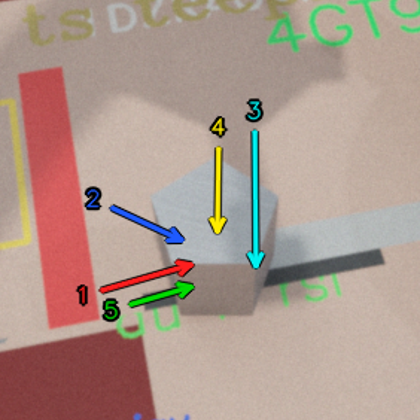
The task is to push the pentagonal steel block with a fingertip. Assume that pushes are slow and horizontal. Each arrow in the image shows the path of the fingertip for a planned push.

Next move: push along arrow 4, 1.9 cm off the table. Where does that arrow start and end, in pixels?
From (218, 148) to (217, 231)

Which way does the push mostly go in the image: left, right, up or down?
down

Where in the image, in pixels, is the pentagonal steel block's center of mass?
(216, 244)

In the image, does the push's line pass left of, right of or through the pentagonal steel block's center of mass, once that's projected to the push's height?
Through it

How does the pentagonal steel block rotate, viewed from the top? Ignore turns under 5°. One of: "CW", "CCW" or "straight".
straight
